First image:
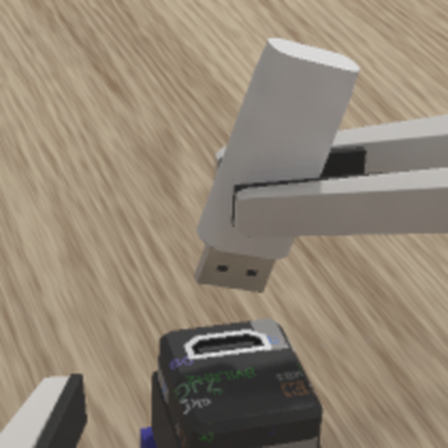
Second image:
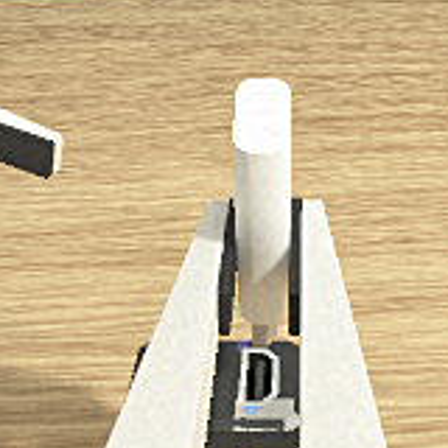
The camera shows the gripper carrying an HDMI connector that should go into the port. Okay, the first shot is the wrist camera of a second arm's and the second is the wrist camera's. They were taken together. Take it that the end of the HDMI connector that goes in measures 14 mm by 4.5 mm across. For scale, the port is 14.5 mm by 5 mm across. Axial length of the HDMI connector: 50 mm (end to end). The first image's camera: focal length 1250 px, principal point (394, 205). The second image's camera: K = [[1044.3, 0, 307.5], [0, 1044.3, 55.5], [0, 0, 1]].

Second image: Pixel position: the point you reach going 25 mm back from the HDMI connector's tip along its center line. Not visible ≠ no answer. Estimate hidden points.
(264, 223)
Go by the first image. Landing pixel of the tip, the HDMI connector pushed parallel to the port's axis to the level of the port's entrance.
(224, 339)
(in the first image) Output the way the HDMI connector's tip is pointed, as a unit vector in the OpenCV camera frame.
[-0.37, 0.86, 0.35]
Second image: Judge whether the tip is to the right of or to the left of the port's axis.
Right
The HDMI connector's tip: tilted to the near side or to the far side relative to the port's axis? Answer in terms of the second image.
Far side
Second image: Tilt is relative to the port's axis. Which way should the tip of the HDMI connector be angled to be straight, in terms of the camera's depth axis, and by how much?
Toward the camera, 17°
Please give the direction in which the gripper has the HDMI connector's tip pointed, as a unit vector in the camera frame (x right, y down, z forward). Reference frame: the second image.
[-0.01, 0.79, 0.62]
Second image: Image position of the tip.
(266, 315)
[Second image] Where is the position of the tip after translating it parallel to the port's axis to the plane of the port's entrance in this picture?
(267, 375)
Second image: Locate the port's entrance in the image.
(259, 376)
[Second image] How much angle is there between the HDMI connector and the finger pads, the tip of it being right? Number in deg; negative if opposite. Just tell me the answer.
-1
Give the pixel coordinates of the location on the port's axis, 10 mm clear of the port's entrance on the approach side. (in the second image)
(258, 332)
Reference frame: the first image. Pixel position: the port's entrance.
(226, 343)
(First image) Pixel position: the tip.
(227, 283)
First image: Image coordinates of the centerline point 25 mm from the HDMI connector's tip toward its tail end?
(269, 173)
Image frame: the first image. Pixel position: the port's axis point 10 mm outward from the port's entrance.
(229, 302)
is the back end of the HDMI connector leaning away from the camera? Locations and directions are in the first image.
yes
